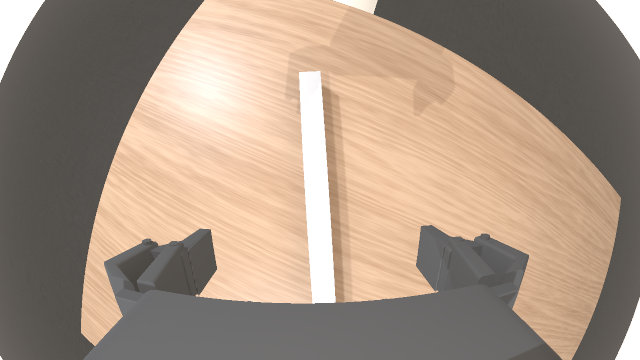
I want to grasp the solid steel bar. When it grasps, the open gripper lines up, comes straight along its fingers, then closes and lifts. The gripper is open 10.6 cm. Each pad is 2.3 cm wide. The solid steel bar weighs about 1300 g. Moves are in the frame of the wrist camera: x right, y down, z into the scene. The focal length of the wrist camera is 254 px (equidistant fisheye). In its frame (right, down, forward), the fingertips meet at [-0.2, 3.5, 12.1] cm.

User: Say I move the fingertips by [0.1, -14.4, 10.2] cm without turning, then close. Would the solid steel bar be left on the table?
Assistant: Yes.

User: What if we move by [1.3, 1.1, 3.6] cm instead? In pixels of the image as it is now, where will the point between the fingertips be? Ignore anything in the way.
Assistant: [336, 253]

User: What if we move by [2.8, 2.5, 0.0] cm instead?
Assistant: [370, 295]

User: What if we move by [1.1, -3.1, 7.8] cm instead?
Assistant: [332, 185]
